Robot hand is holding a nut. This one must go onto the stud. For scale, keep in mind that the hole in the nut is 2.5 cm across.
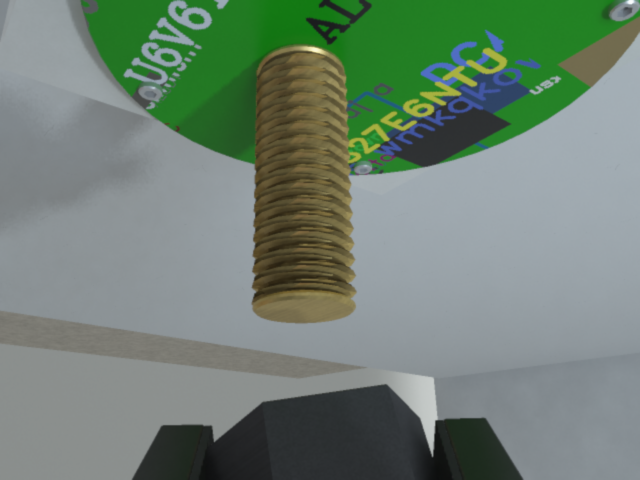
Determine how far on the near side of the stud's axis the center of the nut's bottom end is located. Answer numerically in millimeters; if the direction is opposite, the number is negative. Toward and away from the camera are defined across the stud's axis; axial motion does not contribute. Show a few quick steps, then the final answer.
Leading end at (314, 433), stud at (304, 312)
Gap along the axis ≈ 25.8 mm
Pushed straight on, it lands at (312, 306)
Its miss has a component of 5.1 px to the near side
Scale that way ≈ 1.14 px/mm
Offset = 5.1 / 1.14 = 4.5 mm
Answer: 4.5
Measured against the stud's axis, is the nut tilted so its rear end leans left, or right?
Right
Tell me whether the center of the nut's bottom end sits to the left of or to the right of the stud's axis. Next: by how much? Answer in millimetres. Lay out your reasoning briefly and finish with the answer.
Leading end at (314, 433), stud at (304, 312)
Gap along the axis ≈ 25.8 mm
Pushed straight on, it lands at (312, 306)
Its miss has a component of 8.2 px right
Scale that way ≈ 4.57 px/mm
Offset = 8.2 / 4.57 = 1.8 mm
Answer: 1.8 mm right
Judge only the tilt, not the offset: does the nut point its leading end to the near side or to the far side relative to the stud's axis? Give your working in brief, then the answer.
If it were straight, the nut would be seen about 88° from end-on
It's seen about 71° from end-on
Its rear end leans 88 - 71 = 17° to the near side, so its leading end points to the far side
Answer: Far side
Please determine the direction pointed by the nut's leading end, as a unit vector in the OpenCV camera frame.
[-0.19, -0.77, 0.61]
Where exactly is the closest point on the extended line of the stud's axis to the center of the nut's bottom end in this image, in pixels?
(306, 434)
